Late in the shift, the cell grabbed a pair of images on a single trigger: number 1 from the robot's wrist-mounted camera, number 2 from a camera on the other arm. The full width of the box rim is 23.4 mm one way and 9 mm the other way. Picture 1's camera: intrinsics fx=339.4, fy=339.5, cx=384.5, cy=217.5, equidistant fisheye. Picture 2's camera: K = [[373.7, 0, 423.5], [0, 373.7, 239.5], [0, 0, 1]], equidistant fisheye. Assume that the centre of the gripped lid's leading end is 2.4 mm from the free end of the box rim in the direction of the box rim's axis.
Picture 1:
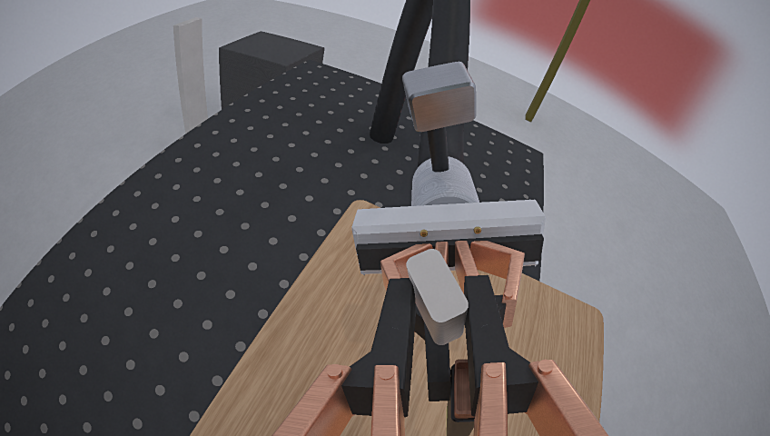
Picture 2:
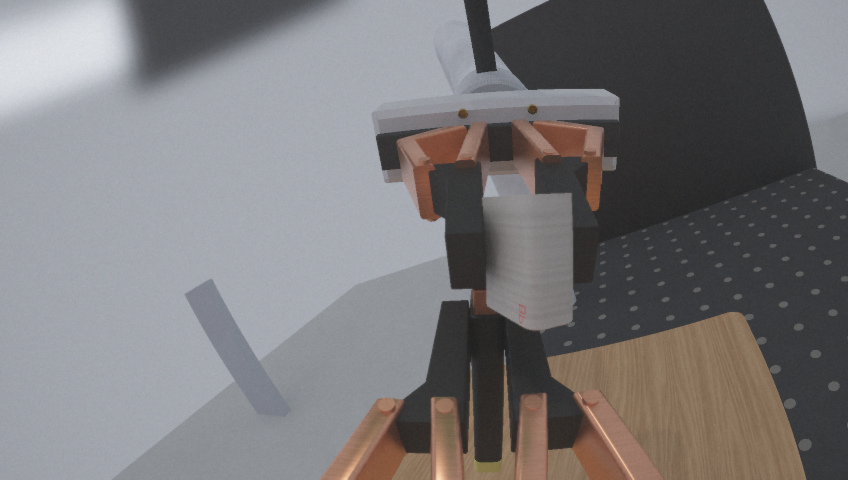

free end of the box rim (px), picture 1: x=466, y=385
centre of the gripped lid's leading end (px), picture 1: x=437, y=313
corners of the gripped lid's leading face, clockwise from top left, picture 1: x=410, y=293, x=438, y=281, x=466, y=334, x=437, y=348
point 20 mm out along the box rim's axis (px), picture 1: x=470, y=369
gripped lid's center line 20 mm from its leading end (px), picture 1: x=436, y=296
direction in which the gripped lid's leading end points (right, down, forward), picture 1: [0.15, 0.58, 0.80]
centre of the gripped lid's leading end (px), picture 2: x=526, y=312
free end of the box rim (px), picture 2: x=485, y=278
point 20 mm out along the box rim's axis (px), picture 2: x=482, y=223
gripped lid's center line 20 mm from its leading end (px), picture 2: x=525, y=238
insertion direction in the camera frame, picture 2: [0.10, 0.96, 0.26]
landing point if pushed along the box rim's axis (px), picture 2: x=526, y=320
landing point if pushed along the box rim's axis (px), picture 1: x=437, y=316

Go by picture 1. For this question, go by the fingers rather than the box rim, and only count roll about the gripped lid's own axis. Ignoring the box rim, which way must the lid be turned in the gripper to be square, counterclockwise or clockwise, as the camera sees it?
It must be turned clockwise in the gripper.

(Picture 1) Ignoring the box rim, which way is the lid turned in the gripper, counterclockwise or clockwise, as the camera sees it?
It's turned counterclockwise in the gripper.

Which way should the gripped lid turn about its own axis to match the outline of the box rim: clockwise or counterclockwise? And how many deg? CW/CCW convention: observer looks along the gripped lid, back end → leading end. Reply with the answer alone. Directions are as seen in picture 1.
clockwise, 24°

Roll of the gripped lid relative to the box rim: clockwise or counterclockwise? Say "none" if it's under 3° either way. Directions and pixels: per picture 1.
counterclockwise

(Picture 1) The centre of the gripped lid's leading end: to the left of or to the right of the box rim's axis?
left

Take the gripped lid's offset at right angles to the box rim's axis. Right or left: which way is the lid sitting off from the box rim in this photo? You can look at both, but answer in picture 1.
left

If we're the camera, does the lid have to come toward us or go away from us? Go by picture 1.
toward us

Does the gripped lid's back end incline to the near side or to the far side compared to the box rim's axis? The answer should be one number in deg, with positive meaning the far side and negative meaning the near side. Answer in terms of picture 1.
-9

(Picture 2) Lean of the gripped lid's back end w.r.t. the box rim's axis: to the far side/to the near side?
far side

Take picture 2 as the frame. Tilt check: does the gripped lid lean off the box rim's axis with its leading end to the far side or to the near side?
near side

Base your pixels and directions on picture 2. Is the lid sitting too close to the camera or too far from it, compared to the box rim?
Too close

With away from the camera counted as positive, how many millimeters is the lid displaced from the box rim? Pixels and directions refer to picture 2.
-32.2 mm
